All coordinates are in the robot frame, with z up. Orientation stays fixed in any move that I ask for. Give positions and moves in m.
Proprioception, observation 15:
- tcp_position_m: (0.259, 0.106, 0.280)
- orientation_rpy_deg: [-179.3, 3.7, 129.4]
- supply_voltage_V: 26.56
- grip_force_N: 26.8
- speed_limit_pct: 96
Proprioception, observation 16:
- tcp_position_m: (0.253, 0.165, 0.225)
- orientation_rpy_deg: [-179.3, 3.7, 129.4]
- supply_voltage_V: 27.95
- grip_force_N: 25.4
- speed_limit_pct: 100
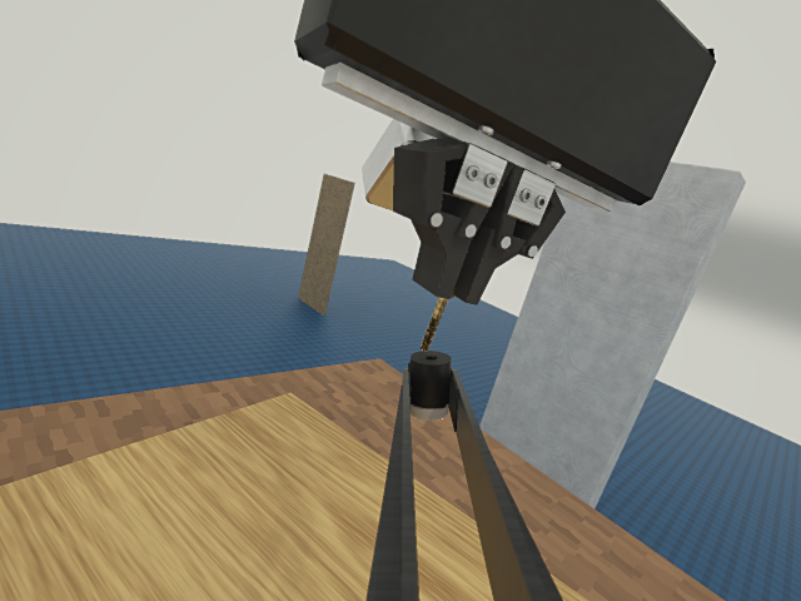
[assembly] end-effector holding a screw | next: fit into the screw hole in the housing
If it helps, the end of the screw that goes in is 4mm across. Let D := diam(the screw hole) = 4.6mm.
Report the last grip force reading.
25.4 N

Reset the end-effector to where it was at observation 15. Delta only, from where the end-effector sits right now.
(0.006, -0.059, 0.055)
